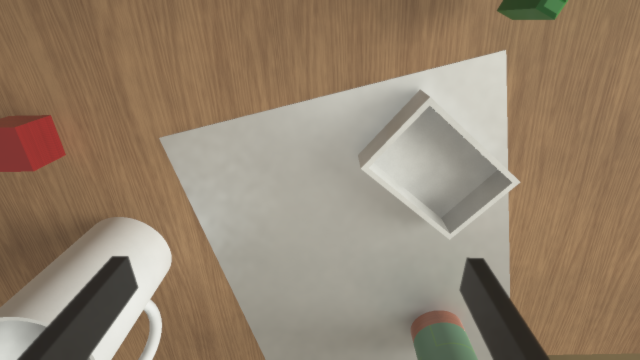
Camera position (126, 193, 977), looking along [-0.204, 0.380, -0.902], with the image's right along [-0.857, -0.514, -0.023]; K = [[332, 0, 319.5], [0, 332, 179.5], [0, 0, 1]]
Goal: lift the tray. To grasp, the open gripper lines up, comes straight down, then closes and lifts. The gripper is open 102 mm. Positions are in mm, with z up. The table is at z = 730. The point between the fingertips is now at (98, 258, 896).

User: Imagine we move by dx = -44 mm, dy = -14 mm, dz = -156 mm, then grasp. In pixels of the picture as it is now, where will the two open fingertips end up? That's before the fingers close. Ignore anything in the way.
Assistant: (307, 141) and (444, 141)

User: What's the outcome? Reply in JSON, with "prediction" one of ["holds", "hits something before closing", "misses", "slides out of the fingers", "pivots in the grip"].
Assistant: {"prediction": "holds"}
